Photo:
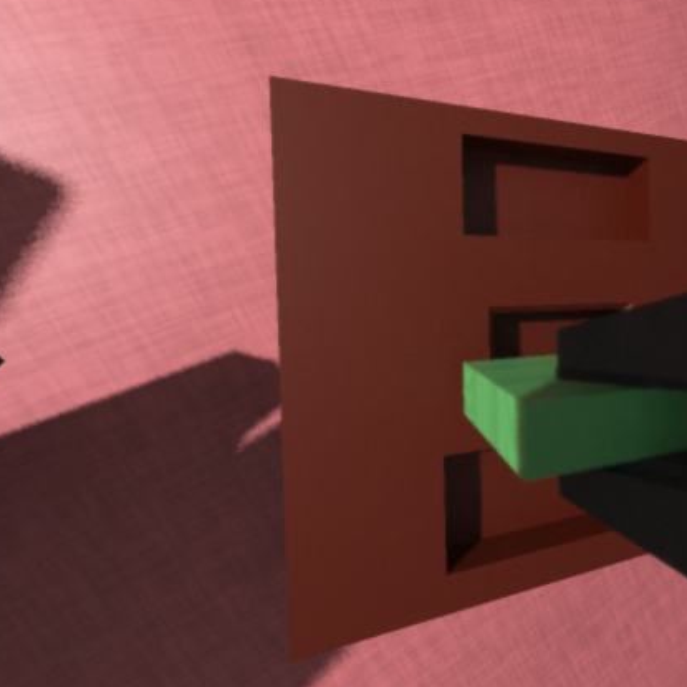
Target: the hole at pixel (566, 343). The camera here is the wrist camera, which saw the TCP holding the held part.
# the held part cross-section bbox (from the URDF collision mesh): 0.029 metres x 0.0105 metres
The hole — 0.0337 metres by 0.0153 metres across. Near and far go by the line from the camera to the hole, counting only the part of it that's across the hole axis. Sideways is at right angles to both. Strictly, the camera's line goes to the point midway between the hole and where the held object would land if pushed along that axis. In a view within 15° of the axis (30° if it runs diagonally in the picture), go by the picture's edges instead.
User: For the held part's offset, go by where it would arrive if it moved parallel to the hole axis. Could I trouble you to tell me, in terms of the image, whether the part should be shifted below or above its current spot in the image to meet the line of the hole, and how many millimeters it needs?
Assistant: Above, 10.8 mm
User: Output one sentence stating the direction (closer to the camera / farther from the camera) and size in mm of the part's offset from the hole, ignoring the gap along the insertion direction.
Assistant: The part is 7.0 mm closer to the camera.
